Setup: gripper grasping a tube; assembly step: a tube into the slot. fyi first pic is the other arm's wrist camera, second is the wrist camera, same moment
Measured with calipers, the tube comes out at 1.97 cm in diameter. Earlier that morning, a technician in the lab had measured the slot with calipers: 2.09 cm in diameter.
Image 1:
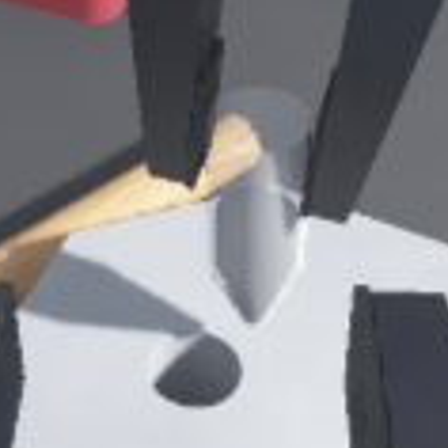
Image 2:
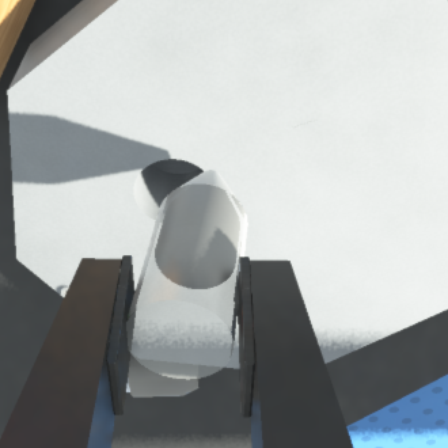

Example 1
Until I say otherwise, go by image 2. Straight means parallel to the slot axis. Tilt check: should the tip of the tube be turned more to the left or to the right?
left
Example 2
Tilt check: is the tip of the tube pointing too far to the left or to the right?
right
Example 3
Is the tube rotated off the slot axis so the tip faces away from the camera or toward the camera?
away
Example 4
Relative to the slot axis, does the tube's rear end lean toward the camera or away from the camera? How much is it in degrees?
toward, 2 deg
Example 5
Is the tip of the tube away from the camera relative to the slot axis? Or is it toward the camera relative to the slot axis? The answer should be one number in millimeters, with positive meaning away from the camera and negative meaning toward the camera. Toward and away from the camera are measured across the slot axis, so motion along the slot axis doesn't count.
-10.8
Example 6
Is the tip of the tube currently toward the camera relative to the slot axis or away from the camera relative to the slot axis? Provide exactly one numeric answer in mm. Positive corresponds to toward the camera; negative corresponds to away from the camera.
+10.8
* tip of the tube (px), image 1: (253, 319)
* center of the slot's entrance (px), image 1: (194, 368)
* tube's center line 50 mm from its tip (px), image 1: (258, 137)
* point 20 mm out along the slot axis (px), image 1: (201, 309)
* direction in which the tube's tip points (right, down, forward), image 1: [0.02, 0.71, 0.70]
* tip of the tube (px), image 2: (211, 178)
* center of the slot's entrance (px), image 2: (173, 193)
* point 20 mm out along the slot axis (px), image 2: (169, 242)
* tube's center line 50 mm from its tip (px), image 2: (181, 324)
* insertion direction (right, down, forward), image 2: [0.03, -0.64, 0.77]
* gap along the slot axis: 8.6 mm
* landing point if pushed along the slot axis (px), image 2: (211, 159)
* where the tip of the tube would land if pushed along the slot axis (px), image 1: (249, 344)
